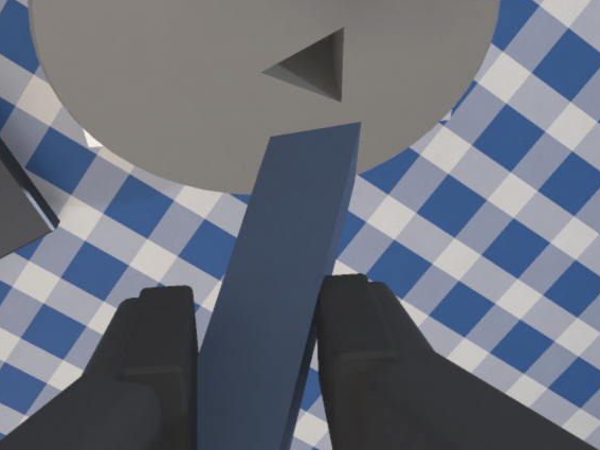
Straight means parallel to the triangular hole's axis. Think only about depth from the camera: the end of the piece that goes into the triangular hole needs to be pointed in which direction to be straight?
Away from the camera

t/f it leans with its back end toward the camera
false

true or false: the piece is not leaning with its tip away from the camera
true

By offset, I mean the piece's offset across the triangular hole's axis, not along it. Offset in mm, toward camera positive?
1.2 mm

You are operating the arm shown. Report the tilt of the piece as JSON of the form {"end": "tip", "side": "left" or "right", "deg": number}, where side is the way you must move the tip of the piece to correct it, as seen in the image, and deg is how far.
{"end": "tip", "side": "left", "deg": 20}

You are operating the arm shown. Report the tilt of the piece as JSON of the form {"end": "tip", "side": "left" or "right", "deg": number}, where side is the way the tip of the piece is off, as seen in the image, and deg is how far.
{"end": "tip", "side": "right", "deg": 20}

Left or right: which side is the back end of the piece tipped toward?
Left
